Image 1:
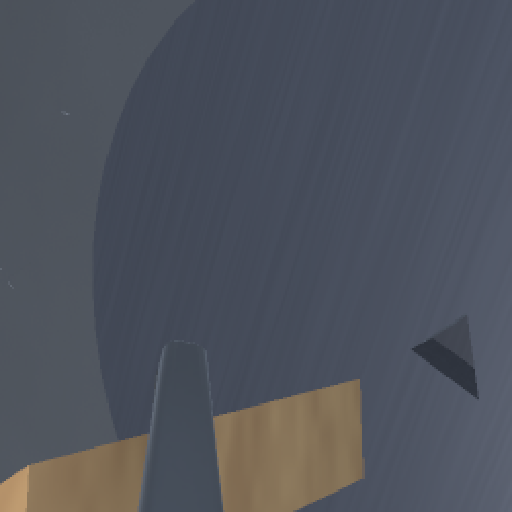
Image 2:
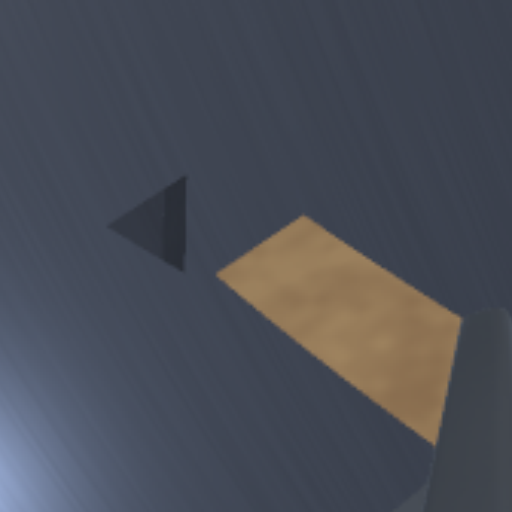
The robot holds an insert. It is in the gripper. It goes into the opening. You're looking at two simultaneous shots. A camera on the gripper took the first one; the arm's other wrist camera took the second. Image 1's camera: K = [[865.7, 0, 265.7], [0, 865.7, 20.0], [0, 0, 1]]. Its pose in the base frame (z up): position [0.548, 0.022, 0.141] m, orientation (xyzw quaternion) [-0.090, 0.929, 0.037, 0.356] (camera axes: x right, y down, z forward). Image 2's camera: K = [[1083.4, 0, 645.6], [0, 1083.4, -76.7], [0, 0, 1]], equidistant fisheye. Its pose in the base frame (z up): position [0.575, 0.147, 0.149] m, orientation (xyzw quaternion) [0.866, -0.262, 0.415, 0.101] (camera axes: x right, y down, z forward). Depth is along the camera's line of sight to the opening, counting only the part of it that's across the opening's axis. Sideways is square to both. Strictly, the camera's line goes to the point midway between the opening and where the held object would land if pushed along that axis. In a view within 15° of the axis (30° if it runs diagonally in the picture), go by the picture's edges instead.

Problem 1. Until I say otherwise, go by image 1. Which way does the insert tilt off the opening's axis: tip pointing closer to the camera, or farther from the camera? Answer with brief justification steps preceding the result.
If it were straight, the insert would be seen about 44° from end-on
It's seen about 30° from end-on
Its back end leans 44 - 30 = 14° closer to the camera, so its tip points farther from the camera
Answer: farther
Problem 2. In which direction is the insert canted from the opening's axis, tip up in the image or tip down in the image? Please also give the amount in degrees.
5° down
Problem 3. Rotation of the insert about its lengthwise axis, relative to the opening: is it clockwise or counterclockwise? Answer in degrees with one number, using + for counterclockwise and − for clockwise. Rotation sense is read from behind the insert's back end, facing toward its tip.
1
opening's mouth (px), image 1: (451, 354)
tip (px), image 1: (338, 425)
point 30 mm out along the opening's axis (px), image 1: (336, 420)
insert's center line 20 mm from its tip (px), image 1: (255, 453)
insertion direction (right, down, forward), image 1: [0.67, 0.00, 0.74]
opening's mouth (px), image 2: (159, 225)
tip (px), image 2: (269, 268)
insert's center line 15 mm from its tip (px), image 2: (356, 333)
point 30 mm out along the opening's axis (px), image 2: (277, 274)
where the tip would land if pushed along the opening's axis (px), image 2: (155, 220)
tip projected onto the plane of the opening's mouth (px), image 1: (451, 359)
